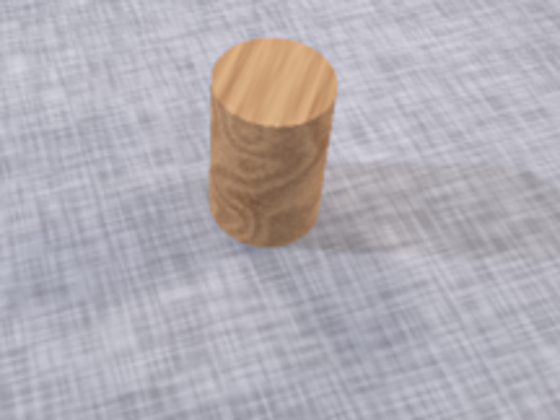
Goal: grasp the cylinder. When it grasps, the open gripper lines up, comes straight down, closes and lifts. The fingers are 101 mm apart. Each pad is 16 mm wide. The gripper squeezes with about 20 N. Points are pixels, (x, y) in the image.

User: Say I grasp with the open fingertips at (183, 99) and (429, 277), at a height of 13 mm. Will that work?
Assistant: Yes
